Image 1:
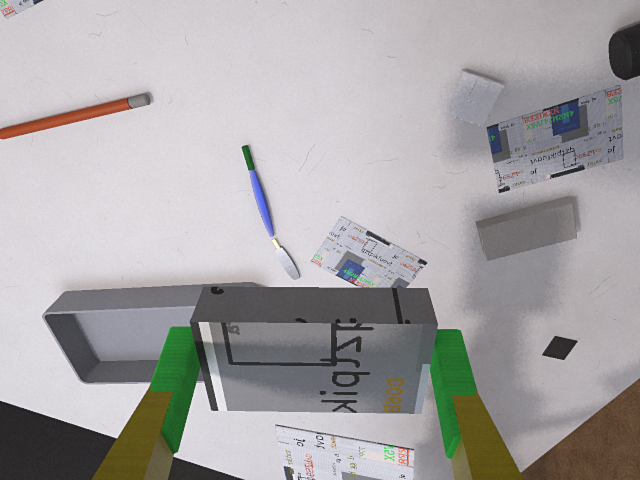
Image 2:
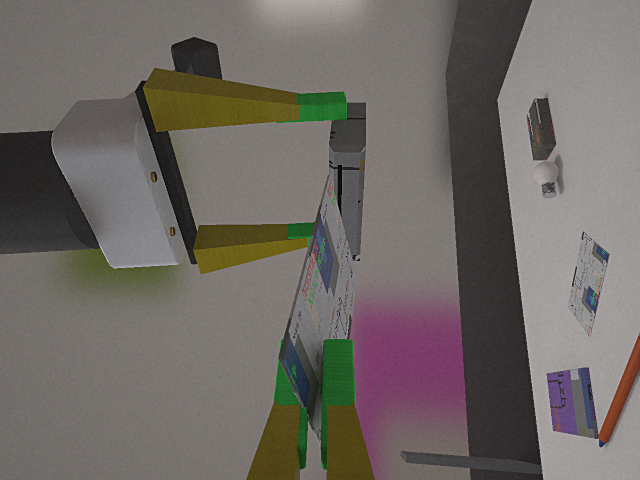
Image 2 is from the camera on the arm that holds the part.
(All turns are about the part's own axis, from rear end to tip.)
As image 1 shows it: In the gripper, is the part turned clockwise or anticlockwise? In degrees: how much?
clockwise, 13°
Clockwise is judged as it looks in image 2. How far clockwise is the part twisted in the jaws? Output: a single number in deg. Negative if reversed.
-13
